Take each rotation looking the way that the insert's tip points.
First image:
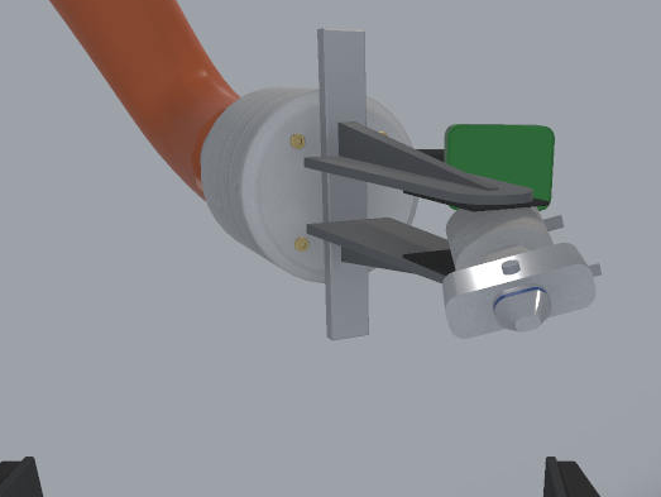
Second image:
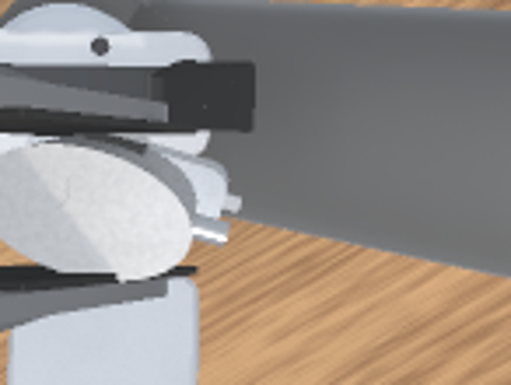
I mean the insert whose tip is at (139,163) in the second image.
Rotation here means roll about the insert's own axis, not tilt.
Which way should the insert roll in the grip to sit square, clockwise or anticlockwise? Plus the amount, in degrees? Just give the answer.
anticlockwise, 16.3°
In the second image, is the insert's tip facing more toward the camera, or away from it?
away
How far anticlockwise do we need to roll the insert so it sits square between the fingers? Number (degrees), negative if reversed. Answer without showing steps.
16.3
